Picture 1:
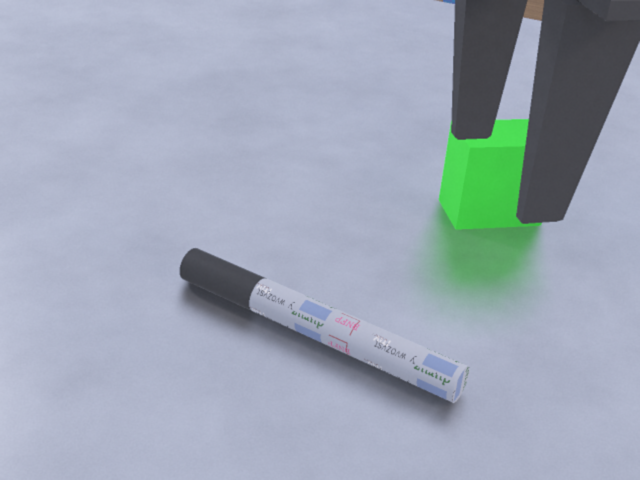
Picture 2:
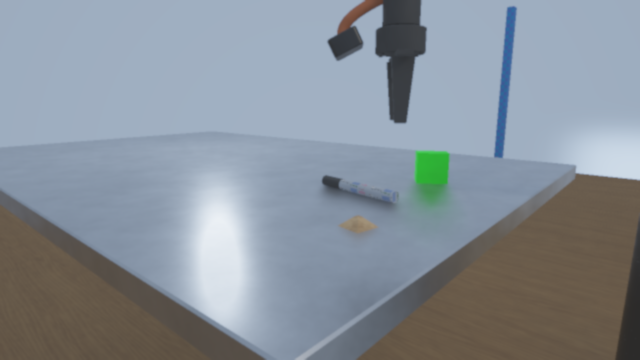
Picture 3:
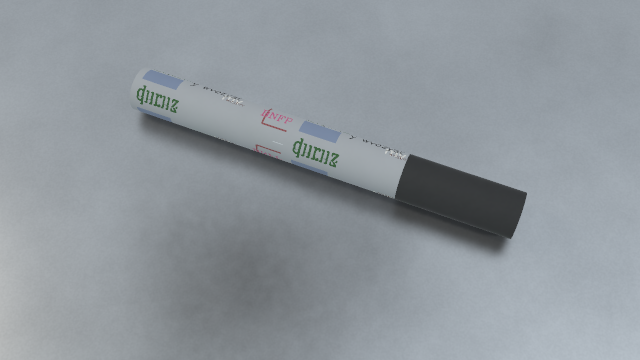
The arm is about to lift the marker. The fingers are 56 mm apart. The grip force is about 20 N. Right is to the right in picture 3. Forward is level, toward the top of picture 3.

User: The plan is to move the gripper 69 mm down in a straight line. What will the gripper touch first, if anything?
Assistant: Nothing
